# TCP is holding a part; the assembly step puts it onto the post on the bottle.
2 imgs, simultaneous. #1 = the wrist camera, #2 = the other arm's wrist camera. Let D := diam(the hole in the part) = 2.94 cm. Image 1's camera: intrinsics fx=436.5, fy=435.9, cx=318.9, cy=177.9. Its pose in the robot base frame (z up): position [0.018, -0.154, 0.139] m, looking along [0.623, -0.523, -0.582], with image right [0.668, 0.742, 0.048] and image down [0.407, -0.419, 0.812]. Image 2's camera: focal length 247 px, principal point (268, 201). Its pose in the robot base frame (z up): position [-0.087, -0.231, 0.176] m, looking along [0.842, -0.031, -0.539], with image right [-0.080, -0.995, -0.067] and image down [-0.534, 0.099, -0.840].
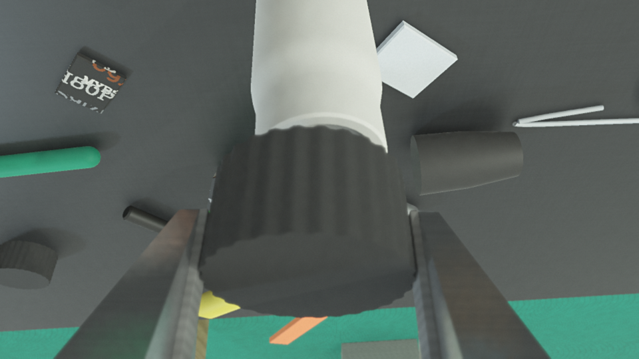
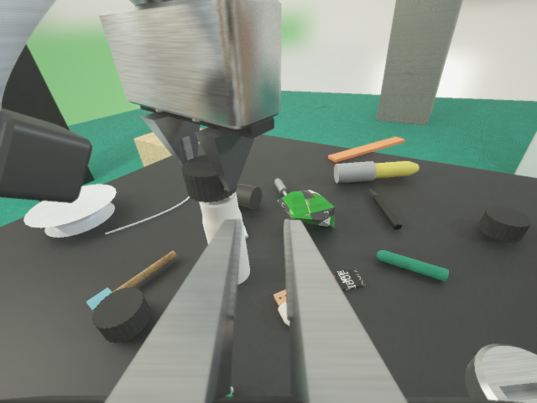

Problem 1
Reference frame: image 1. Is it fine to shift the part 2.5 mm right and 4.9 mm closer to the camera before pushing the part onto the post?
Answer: No. That move goes the wrong way. Tilt the part's tail end 3 degrees right, pivoting on its leading end. Shift the part 2.5 mm right and 4.9 mm farther from the camera. Then guide it straight on.
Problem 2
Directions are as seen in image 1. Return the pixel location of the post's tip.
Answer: (321, 161)
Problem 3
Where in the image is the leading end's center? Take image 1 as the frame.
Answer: (309, 187)
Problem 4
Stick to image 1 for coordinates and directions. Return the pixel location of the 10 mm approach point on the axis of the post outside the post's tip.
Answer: (323, 201)
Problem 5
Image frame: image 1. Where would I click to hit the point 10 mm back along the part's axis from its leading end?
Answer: (309, 235)
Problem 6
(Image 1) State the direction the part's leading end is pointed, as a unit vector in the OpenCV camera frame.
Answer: [0.00, -0.81, 0.58]
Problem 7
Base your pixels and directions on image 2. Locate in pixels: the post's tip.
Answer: (217, 196)
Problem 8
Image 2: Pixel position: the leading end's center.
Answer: (212, 188)
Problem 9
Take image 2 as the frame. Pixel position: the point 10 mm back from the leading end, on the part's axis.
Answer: (210, 176)
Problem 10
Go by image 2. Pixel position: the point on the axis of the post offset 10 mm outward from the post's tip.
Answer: (215, 184)
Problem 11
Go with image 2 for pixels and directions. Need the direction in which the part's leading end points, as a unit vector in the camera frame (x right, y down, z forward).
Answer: [0.03, 0.82, 0.57]
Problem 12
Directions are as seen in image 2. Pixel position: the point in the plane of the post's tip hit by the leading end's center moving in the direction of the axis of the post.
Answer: (215, 200)
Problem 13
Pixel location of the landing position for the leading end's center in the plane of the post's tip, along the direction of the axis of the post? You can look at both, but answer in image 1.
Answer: (308, 146)
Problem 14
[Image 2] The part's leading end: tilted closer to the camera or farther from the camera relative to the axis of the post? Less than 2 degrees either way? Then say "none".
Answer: Farther
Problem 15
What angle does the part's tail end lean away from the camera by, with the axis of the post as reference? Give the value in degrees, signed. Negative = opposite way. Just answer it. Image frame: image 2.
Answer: -2
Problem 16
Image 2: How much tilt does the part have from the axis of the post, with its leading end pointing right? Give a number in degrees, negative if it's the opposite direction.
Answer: -2
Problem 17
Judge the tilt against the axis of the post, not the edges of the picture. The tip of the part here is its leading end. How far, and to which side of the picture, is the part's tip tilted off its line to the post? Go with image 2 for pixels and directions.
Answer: 2° to the left
